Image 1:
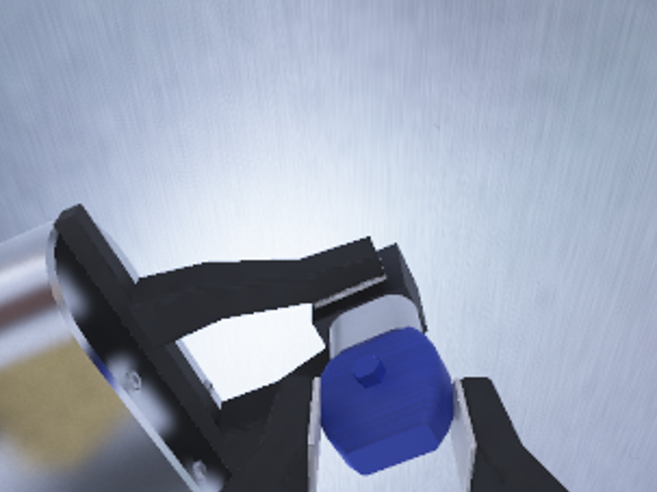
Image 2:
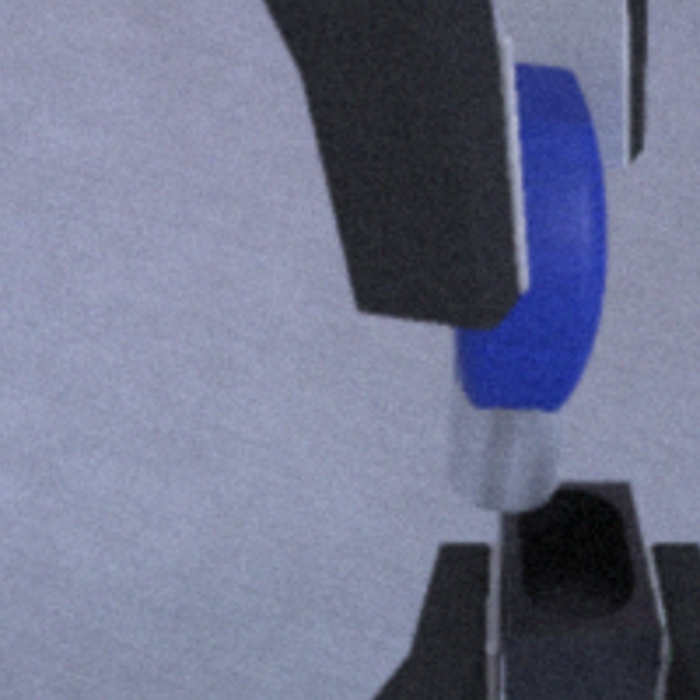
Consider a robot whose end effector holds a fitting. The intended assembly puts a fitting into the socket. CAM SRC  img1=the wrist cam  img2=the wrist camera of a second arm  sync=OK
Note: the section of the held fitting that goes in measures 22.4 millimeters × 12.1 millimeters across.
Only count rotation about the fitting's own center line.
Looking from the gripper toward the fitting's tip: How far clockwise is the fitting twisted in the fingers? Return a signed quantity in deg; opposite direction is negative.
-26
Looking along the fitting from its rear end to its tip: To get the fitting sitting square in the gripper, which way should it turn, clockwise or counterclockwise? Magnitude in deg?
Clockwise, 26°
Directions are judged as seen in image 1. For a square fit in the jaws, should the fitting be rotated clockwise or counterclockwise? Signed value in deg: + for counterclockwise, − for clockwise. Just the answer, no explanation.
-26
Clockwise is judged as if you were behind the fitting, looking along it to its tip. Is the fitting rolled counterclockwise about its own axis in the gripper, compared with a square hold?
Yes
